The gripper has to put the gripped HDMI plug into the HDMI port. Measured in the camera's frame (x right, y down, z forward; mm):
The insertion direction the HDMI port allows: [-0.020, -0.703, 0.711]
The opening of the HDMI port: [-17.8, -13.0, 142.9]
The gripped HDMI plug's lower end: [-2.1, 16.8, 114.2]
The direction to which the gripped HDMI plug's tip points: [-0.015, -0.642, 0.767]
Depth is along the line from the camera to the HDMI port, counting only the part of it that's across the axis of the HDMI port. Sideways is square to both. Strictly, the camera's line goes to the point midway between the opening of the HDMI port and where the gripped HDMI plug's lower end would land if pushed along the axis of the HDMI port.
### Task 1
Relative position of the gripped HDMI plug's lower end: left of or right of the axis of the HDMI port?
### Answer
Right

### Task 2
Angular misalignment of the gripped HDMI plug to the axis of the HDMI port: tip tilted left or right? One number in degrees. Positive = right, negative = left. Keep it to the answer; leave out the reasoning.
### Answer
0.7

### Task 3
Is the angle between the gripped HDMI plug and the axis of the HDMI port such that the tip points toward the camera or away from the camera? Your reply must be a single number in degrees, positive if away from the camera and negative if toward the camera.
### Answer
4.7
